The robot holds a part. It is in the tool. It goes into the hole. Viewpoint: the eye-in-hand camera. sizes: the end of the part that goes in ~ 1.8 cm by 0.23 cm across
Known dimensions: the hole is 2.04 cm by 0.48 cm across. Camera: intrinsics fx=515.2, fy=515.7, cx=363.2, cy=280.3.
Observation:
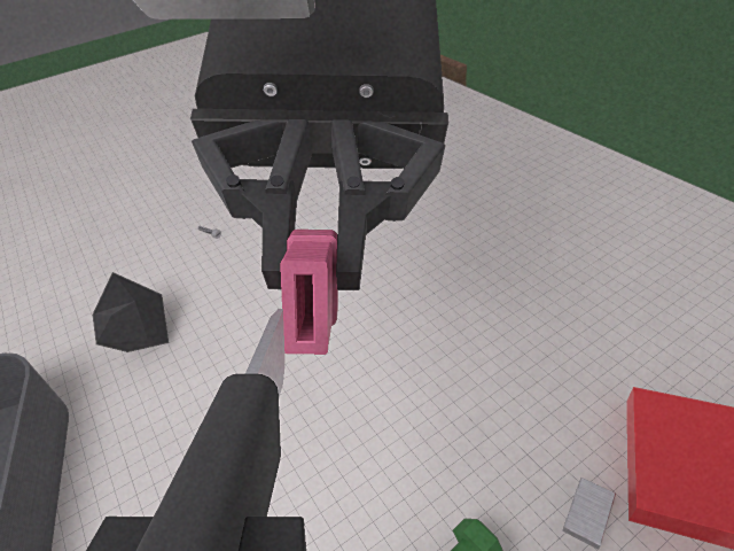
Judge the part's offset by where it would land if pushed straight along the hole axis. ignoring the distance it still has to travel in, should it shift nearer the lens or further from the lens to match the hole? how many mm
nearer the lens, 1.3 mm
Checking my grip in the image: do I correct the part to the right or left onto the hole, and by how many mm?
Right, 3.5 mm
